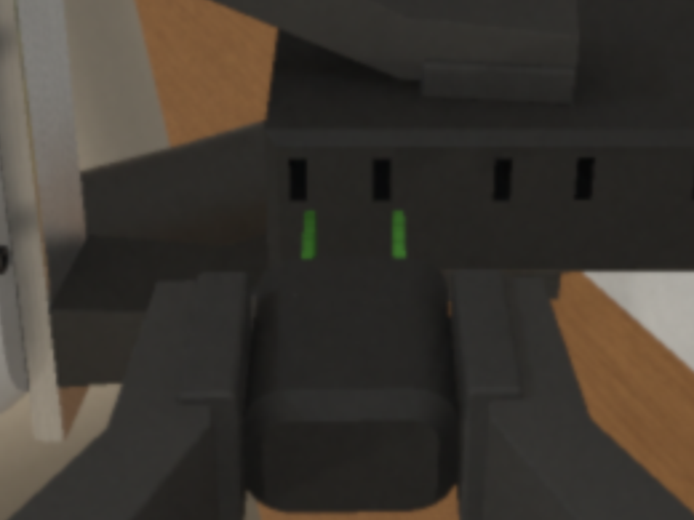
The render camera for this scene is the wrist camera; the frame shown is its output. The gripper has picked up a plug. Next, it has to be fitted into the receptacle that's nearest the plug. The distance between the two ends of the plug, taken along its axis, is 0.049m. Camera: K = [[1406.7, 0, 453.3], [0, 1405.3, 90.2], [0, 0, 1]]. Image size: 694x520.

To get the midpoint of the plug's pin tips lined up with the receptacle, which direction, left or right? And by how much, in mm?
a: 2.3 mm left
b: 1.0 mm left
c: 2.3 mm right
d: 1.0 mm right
a

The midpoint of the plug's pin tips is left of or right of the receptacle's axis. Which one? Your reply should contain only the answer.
right

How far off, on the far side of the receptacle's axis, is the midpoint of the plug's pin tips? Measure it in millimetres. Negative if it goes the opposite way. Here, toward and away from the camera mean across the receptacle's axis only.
1.6

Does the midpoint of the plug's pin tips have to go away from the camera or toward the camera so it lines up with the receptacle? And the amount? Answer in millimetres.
toward, 1.6 mm

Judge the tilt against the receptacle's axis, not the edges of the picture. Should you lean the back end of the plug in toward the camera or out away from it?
toward
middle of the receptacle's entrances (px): (340, 179)
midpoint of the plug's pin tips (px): (354, 227)
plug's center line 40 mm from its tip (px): (351, 415)
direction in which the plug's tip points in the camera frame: [-0.05, -0.49, 0.87]
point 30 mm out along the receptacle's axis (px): (337, 291)
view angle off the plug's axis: 35 degrees
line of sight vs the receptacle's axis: 30 degrees
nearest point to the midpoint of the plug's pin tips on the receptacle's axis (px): (339, 217)
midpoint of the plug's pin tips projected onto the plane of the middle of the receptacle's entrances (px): (354, 189)
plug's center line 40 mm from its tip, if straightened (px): (353, 401)
